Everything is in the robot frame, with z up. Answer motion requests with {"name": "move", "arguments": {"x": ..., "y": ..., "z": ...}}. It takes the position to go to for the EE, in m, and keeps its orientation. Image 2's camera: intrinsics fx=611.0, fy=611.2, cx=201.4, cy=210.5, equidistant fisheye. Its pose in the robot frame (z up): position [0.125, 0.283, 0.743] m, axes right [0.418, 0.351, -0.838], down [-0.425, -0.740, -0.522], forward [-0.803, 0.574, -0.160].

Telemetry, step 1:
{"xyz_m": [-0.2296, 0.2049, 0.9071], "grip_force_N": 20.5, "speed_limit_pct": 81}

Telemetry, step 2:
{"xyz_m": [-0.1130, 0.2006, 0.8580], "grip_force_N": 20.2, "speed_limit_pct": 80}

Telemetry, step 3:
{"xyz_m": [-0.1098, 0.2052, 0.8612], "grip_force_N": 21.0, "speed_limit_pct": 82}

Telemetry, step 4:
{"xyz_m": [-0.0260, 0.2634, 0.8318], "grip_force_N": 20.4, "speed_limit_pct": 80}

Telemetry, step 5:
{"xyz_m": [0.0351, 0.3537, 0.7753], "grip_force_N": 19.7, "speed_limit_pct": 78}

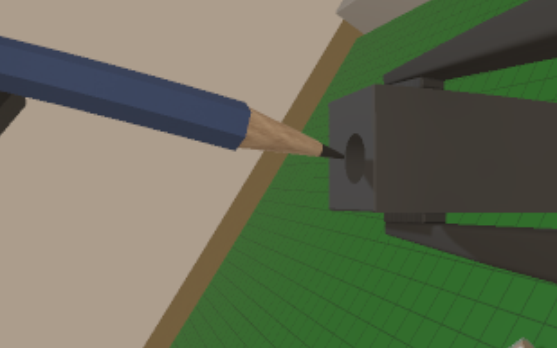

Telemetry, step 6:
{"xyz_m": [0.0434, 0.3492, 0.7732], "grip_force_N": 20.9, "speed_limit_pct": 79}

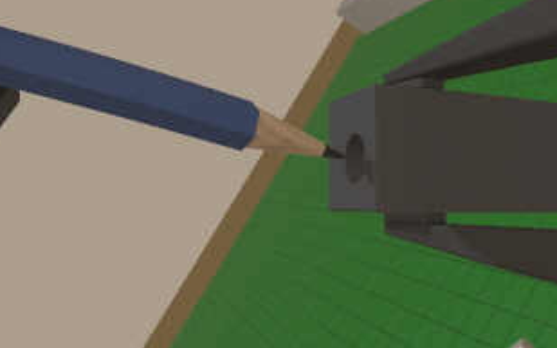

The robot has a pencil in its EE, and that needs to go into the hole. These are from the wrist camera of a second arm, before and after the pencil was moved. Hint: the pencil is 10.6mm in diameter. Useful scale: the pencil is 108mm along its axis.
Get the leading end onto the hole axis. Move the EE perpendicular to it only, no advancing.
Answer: {"name": "move", "arguments": {"x": 0.0433, "y": 0.3489, "z": 0.7730}}

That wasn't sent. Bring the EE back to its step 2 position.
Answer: {"name": "move", "arguments": {"x": -0.1130, "y": 0.2006, "z": 0.8580}}

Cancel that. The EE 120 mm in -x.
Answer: {"name": "move", "arguments": {"x": -0.0766, "y": 0.3492, "z": 0.7732}}
